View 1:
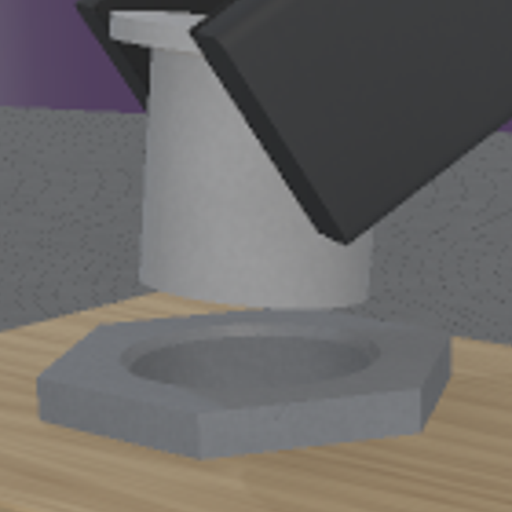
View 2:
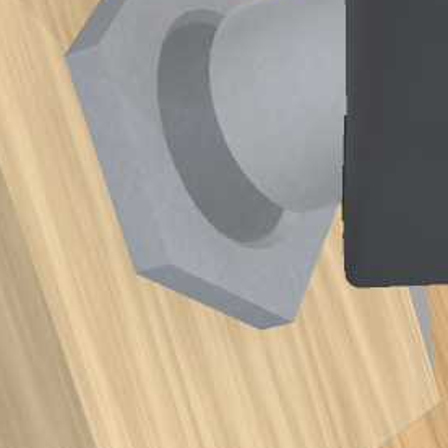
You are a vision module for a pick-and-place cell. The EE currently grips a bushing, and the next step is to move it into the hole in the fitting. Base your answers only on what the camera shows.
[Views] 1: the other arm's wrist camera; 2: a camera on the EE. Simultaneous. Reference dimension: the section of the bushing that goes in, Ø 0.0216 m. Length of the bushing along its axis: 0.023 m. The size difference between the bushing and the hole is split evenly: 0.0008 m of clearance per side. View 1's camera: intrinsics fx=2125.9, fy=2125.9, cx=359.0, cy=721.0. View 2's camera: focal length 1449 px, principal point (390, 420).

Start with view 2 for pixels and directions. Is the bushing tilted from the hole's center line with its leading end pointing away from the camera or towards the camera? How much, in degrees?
away, 6 deg
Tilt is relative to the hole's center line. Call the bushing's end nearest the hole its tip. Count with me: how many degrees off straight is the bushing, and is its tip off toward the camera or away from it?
6 degrees, away from the camera.
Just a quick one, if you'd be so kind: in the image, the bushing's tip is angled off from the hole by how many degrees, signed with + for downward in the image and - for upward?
+3°
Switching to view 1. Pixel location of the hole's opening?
(250, 354)
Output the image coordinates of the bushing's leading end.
(253, 287)
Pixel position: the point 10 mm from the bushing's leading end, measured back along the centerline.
(261, 178)
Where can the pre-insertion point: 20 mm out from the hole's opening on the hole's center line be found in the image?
(242, 140)
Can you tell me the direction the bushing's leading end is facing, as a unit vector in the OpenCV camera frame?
[-0.09, 0.93, 0.35]
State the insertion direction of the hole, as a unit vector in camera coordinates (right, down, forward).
[0.02, 0.91, 0.41]
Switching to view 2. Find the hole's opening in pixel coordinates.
(234, 130)
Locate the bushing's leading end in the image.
(284, 108)
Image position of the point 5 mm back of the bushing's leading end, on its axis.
(322, 93)
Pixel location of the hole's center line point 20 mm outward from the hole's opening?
(403, 77)
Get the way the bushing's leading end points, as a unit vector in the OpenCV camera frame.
[-0.80, 0.17, 0.58]
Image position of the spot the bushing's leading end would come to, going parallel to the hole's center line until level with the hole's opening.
(231, 125)
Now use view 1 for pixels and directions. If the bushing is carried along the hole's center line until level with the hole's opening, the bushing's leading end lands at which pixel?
(256, 354)
